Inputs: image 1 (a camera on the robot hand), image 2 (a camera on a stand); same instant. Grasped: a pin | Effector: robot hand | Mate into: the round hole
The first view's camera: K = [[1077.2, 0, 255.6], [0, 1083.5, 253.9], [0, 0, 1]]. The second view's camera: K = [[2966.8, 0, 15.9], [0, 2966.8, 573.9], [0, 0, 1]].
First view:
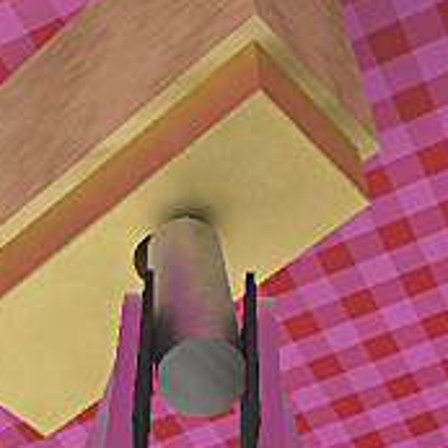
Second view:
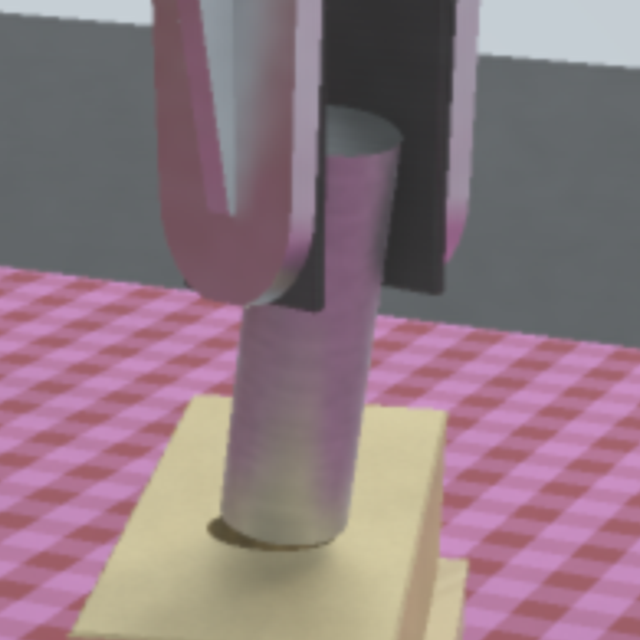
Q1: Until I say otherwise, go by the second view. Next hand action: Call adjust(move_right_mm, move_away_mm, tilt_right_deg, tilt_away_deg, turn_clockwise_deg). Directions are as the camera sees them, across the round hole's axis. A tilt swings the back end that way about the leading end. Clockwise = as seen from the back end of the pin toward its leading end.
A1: adjust(-1.0, 4.5, -4, 10, 0)
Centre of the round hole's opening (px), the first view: (171, 260)
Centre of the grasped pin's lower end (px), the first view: (184, 252)
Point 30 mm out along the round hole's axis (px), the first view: (169, 383)
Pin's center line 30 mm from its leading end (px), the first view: (197, 345)
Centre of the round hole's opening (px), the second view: (272, 530)
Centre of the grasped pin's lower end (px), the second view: (283, 513)
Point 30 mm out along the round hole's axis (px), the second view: (284, 223)
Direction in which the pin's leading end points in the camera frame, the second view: [-0.07, 0.86, 0.50]
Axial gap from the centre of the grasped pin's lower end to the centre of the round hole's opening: 3.2 mm
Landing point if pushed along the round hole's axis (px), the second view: (282, 545)
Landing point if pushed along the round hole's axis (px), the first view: (184, 240)

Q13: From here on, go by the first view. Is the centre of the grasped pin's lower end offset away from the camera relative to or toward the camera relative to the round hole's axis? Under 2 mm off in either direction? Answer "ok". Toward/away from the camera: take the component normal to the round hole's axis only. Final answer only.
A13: Toward

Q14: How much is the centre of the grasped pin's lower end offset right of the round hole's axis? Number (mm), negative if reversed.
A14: 2.2
